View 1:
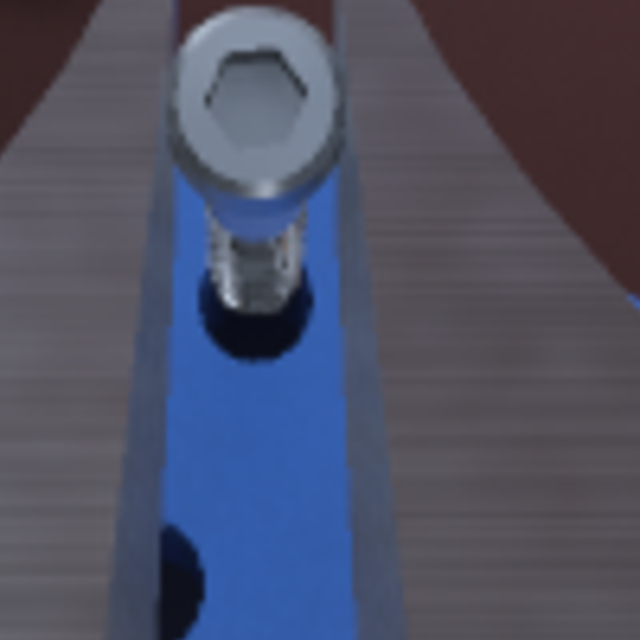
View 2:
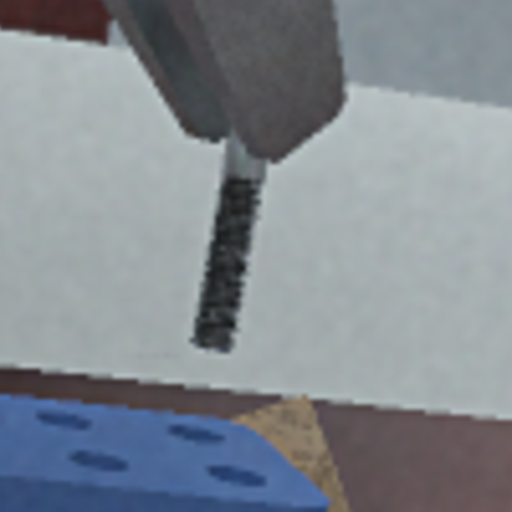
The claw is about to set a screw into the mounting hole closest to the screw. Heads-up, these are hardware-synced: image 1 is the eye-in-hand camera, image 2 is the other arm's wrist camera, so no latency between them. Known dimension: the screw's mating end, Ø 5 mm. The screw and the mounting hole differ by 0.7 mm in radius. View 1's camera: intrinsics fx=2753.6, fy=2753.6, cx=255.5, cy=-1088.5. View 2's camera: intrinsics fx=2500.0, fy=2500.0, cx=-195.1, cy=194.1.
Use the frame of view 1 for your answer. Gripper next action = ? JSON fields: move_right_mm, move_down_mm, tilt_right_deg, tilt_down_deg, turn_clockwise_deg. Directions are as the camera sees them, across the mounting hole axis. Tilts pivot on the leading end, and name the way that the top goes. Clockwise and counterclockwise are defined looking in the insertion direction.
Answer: {"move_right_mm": 0.0, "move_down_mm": 0.0, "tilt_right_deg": 0, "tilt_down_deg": 0, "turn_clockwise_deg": 0}
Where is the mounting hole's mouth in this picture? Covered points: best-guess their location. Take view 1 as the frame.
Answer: (255, 299)
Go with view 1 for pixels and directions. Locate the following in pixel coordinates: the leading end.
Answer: (256, 264)
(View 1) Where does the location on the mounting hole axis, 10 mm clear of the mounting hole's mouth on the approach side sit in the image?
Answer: (255, 265)
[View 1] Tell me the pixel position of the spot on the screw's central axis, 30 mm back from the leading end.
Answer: (256, 136)
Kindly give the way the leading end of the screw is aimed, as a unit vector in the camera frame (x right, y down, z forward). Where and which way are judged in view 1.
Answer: [0.00, 0.59, 0.81]
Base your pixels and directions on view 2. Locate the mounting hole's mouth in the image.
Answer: (195, 434)
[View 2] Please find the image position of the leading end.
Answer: (211, 346)
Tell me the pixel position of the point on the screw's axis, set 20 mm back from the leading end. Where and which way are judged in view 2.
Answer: (244, 170)
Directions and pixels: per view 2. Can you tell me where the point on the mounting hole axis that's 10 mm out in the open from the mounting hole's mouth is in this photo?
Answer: (211, 347)
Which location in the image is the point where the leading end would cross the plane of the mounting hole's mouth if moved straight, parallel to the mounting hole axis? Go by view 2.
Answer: (195, 434)
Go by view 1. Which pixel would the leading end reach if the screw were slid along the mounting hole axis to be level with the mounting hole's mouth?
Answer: (256, 298)
